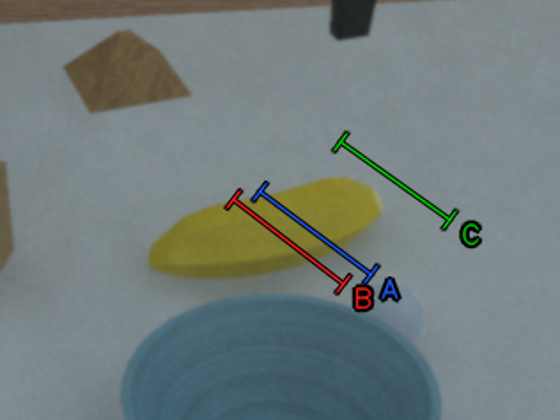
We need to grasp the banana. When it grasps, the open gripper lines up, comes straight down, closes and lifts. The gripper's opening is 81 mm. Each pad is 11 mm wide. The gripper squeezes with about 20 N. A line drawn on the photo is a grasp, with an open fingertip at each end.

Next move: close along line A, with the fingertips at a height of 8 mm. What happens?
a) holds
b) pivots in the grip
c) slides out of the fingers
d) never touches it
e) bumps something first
a
